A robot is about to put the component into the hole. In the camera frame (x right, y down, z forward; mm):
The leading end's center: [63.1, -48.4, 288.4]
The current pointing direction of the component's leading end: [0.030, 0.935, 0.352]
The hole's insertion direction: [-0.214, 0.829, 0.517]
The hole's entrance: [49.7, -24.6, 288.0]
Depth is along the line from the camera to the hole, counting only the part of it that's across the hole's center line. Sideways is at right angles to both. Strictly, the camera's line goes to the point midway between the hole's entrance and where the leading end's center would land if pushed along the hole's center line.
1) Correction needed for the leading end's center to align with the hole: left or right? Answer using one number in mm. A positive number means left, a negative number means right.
4.6

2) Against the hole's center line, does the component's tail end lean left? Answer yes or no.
yes

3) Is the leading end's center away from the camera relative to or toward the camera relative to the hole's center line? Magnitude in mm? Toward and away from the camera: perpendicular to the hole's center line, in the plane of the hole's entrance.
away, 14.9 mm

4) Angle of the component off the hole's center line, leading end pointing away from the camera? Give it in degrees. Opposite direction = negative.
-7
